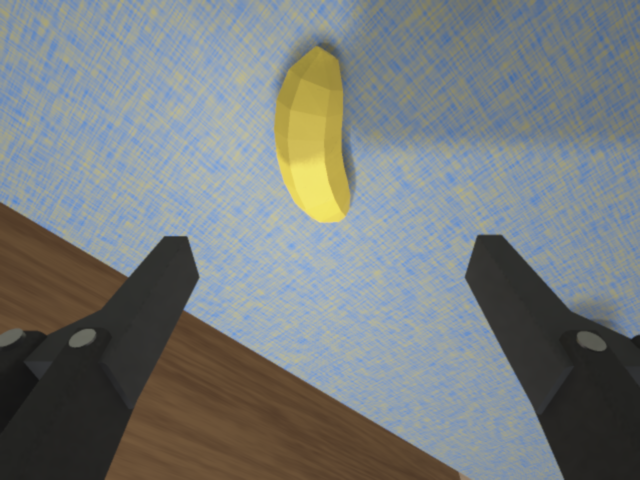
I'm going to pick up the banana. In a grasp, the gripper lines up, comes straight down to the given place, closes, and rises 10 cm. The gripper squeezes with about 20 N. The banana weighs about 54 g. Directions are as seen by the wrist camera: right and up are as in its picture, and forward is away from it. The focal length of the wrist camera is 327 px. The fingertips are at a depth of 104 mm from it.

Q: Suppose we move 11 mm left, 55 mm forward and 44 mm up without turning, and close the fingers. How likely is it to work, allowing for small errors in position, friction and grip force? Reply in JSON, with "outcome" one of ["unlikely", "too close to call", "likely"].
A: {"outcome": "unlikely"}
